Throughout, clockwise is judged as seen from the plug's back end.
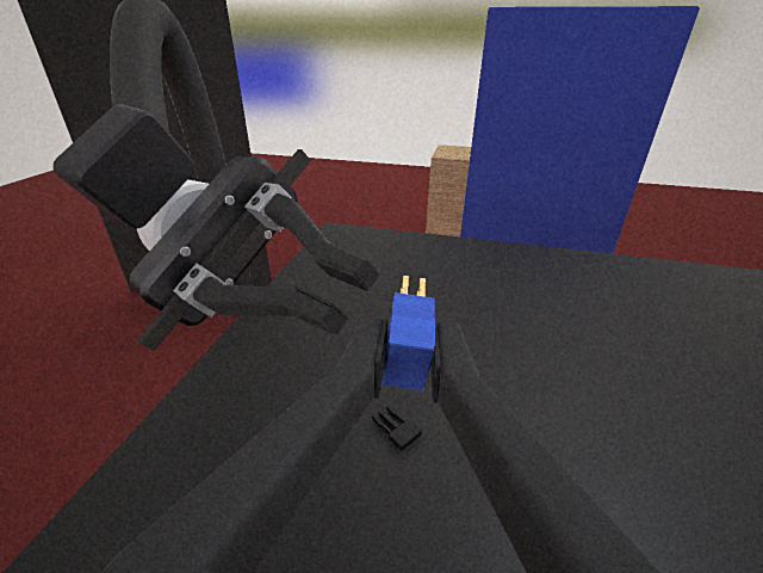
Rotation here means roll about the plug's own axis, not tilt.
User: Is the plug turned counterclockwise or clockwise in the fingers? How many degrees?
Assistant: clockwise, 6 degrees
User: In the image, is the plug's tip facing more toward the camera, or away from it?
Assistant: away
